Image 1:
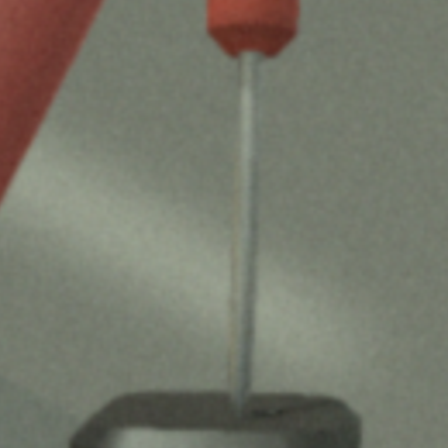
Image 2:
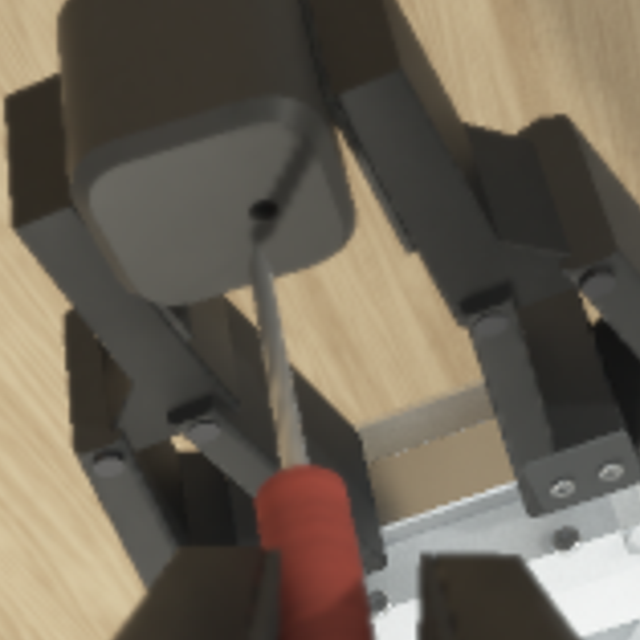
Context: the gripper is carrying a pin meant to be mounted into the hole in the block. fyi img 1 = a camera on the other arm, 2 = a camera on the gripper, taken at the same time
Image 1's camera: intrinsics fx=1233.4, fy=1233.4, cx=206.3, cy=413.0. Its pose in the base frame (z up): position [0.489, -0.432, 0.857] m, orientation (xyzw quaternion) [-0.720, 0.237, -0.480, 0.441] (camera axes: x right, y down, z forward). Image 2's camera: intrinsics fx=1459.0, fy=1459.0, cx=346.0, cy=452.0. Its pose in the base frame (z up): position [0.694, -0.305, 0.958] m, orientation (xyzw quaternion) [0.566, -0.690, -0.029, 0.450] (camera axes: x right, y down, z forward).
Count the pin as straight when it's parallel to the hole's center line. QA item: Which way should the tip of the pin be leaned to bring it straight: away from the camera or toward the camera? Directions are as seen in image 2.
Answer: The tip should be leaned 6° toward the camera.
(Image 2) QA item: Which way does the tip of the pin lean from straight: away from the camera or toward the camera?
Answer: The tip leans 6° away from the camera.
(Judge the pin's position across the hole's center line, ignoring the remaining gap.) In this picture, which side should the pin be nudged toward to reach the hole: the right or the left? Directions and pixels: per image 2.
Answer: It should be nudged toward the right.
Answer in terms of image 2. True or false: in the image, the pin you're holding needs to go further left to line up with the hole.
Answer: False
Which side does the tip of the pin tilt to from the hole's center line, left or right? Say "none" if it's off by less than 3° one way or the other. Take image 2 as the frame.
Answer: none
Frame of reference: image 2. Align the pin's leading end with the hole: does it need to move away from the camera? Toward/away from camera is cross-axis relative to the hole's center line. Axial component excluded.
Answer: no
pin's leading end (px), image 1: (238,418)
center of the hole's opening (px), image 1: (267,412)
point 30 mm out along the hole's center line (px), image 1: (270,114)
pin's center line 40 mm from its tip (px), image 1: (253,9)
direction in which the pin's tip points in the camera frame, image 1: [-0.03, 1.00, 0.07]
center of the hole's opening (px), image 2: (264,211)
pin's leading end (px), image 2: (255,246)
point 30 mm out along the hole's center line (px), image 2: (304,425)
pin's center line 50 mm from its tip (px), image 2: (319,598)
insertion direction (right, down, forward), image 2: [-0.17, -0.81, 0.56]
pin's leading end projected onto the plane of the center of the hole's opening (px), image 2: (255,245)
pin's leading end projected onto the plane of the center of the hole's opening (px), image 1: (238,419)
